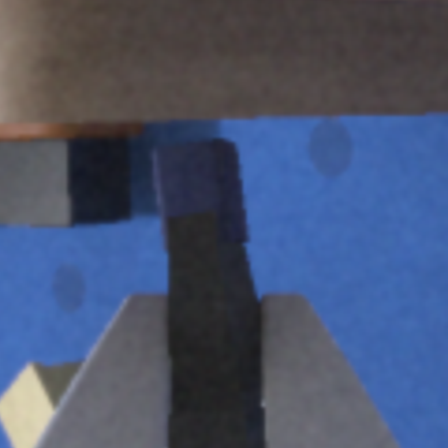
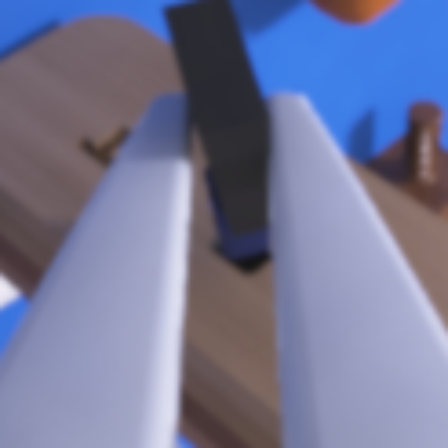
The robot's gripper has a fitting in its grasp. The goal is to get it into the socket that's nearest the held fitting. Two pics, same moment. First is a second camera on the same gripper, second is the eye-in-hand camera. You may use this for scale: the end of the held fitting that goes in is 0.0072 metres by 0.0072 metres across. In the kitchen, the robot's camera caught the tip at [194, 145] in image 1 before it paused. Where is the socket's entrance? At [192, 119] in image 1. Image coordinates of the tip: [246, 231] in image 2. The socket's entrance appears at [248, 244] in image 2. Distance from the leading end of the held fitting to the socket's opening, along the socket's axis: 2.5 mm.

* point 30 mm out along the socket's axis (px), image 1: [198, 432]
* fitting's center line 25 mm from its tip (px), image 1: [227, 407]
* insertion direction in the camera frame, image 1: [-0.02, -1.00, 0.01]
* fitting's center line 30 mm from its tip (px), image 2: [214, 66]
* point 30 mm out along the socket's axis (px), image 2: [245, 61]
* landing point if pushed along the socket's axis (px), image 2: [246, 245]
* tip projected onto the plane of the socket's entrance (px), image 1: [194, 119]
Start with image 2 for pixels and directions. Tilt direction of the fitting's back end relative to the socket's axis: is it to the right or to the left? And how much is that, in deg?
left, 6°
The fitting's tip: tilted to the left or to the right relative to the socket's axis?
right
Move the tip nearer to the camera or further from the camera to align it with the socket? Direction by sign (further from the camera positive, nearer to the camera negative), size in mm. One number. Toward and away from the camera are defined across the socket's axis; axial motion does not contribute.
0
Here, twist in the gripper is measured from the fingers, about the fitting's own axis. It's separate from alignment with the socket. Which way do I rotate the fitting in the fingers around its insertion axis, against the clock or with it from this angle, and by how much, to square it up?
With the clock, 13°
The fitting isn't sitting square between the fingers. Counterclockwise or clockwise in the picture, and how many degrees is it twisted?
Counterclockwise, 13°
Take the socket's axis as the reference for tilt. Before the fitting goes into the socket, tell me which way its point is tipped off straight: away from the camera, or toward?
Away
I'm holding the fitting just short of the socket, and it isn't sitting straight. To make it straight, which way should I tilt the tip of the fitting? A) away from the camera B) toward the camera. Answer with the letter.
B
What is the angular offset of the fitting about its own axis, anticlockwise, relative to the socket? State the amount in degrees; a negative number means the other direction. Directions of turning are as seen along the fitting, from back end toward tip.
-32
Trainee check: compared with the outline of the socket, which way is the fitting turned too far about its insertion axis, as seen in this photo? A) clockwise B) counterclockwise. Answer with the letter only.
A
